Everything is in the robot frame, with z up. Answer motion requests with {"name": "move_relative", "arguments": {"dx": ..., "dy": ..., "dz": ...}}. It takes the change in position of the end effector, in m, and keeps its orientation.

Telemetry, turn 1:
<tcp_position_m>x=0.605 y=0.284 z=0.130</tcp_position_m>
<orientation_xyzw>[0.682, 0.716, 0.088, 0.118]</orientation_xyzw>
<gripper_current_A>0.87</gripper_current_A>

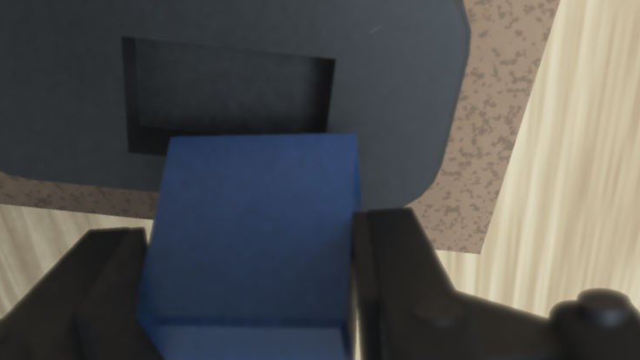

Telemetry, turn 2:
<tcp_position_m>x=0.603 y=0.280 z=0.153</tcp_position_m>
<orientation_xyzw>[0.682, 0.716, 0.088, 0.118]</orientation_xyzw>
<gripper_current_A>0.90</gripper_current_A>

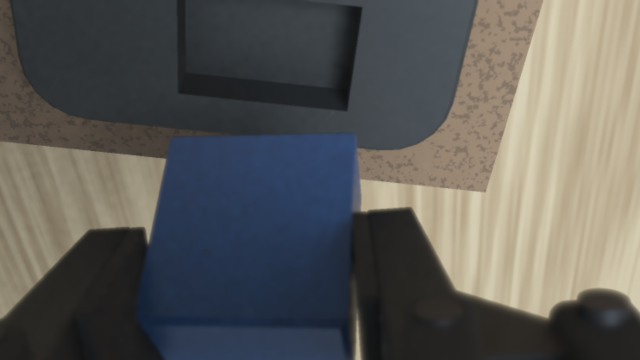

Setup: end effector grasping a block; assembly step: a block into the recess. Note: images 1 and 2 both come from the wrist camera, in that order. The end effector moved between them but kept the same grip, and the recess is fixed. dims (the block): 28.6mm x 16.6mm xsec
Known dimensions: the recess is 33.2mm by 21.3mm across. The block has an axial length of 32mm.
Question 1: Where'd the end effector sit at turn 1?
x=0.605 y=0.284 z=0.130
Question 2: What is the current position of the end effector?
x=0.603 y=0.280 z=0.153
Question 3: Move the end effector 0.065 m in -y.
{"name": "move_relative", "arguments": {"dx": 0.000, "dy": -0.065, "dz": 0.000}}
